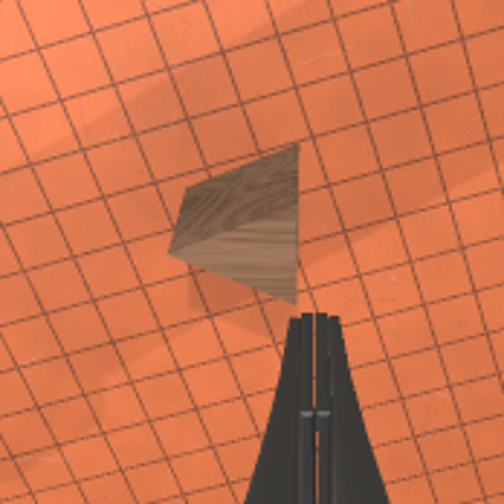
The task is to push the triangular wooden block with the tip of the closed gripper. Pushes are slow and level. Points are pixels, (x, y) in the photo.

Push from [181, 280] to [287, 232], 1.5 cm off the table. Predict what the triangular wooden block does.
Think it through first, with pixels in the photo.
In the photo, it goes mostly right.
The center of mass is at [257, 219]. Projected to the push's height, it's at [258, 212].
The push's line passes below the center of mass.
Pushing right, below the center of mass, turns it counterclockwise.
Answer: It slides, and turns counterclockwise by about 25° (seen from above).
